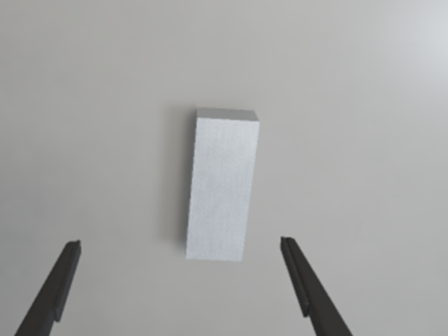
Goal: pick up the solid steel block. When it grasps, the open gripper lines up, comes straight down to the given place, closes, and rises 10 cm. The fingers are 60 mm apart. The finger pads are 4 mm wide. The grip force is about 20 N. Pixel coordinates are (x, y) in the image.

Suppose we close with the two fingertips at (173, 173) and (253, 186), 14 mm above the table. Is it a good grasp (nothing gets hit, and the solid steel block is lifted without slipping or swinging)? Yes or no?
Yes
